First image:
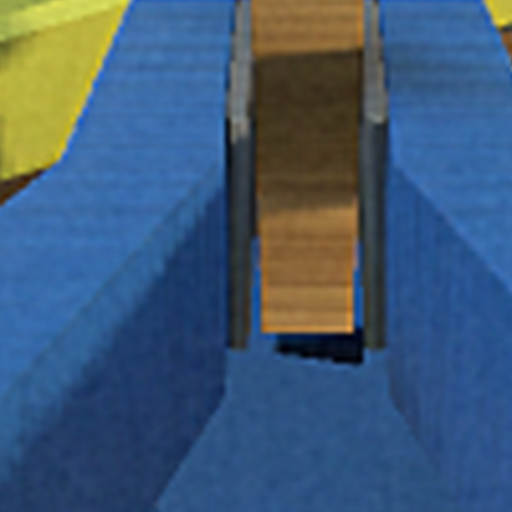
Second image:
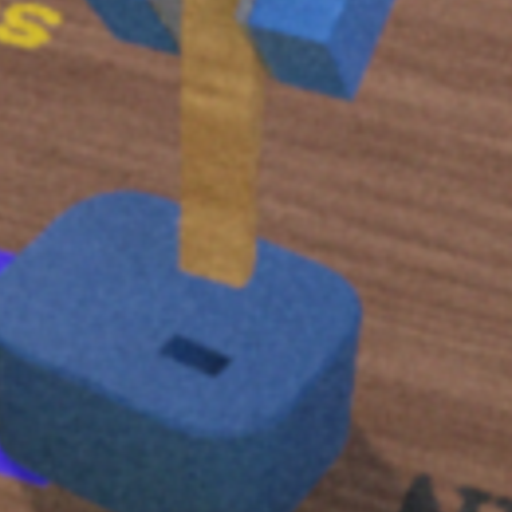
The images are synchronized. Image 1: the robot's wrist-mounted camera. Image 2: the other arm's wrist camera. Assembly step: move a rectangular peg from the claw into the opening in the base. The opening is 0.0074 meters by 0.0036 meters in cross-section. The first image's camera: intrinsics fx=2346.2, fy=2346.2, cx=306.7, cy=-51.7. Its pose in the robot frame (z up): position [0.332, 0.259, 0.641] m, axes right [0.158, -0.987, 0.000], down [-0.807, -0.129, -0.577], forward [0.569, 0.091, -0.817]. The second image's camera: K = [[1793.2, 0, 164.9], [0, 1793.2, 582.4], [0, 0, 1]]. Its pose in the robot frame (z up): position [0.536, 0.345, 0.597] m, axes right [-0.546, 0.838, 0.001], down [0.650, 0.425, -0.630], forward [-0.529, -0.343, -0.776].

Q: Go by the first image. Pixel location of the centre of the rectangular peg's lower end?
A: (307, 313)

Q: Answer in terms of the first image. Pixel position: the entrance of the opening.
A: (320, 340)

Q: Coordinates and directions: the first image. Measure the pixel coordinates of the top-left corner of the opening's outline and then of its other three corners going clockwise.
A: (280, 314), (368, 327), (362, 366), (273, 353)

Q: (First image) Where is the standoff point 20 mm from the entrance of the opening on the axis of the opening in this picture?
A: (322, 225)

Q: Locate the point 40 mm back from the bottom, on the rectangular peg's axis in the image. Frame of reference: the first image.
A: (307, 37)

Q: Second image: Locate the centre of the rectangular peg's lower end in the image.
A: (217, 269)

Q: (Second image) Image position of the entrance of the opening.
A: (195, 355)

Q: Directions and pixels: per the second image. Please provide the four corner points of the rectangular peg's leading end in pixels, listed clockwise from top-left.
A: (191, 250), (255, 269), (242, 288), (179, 269)

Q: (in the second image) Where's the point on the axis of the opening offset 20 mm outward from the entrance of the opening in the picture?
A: (198, 207)

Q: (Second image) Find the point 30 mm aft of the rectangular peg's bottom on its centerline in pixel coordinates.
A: (224, 14)

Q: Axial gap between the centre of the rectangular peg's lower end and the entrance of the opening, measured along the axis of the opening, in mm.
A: 10 mm

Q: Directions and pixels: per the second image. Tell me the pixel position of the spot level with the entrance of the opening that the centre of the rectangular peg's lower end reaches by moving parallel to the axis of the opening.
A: (214, 342)

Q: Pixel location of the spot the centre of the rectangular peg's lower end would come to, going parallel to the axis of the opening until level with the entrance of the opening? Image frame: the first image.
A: (307, 369)

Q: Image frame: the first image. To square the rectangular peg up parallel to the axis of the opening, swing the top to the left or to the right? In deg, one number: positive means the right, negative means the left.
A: 0

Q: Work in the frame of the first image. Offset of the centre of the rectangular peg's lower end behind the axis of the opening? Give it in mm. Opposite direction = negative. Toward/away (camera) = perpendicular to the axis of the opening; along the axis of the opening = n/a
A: -3

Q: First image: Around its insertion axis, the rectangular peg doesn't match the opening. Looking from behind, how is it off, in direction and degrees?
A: Counter-clockwise by 9°

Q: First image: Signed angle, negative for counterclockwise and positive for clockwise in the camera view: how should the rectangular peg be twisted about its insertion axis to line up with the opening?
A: 9°
